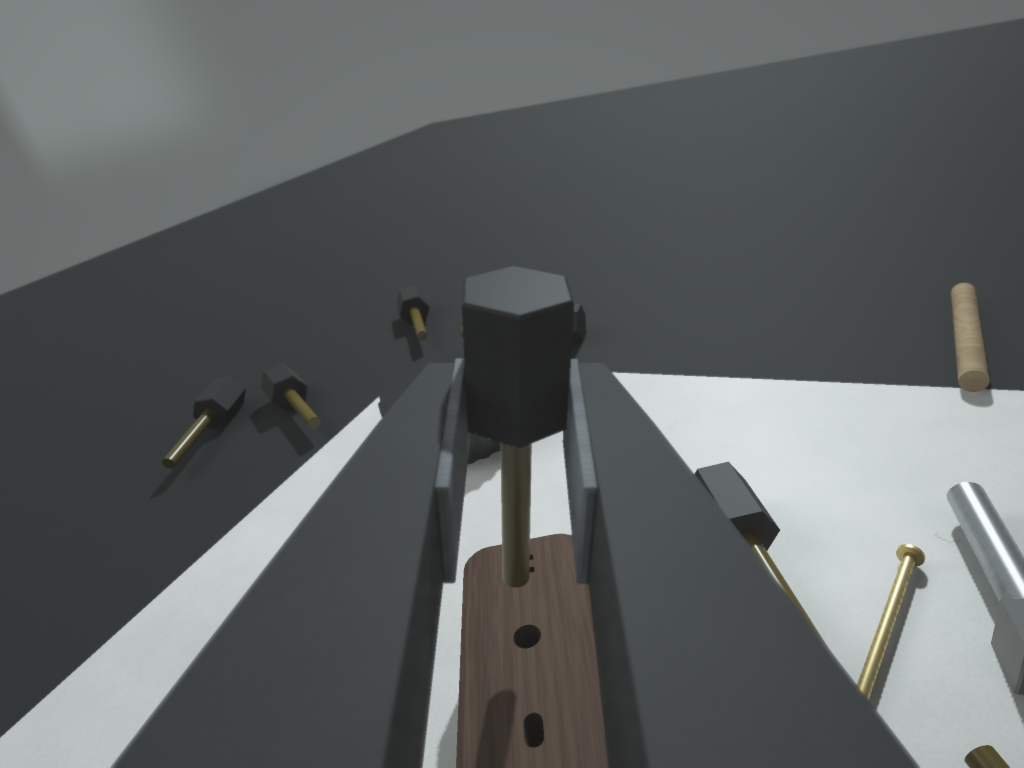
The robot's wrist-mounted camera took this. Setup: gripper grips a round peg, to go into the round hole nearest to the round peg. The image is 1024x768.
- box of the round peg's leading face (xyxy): [502, 566, 529, 587]
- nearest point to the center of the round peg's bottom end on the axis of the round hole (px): (512, 587)
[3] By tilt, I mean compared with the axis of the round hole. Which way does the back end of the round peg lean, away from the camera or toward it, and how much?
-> Toward the camera, 6 degrees.
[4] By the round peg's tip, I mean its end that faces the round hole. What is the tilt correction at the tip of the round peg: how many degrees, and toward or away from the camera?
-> 6° toward the camera
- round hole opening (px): (527, 636)
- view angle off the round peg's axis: 40°
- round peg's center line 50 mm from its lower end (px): (516, 369)
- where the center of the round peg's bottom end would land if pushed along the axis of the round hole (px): (530, 625)
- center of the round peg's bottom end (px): (515, 576)
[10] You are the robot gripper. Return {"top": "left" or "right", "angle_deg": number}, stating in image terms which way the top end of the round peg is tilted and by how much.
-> {"top": "right", "angle_deg": 11}
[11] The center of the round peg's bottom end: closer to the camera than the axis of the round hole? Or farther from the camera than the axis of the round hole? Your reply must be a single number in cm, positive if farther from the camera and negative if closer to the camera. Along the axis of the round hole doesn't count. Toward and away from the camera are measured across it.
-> 0.25
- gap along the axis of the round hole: 1.49 cm
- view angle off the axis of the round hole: 40°
